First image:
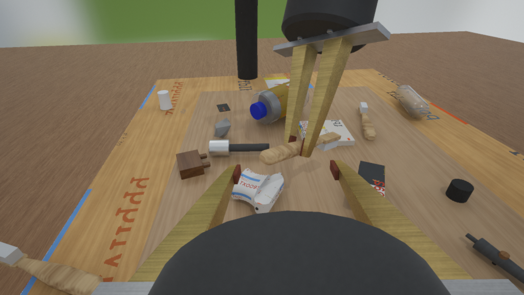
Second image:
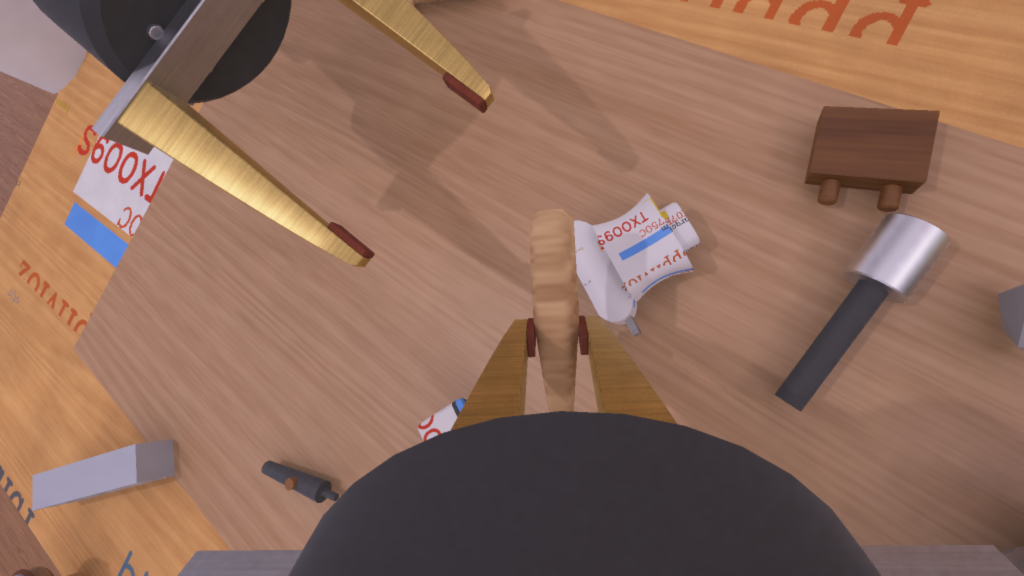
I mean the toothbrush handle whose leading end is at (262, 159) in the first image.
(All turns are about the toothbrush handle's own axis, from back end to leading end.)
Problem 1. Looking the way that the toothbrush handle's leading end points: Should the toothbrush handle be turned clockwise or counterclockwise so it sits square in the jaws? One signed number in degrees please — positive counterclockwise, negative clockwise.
-17
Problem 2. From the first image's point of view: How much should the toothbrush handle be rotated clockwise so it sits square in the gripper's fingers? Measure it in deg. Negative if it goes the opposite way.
-17
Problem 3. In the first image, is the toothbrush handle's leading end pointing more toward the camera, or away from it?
Toward
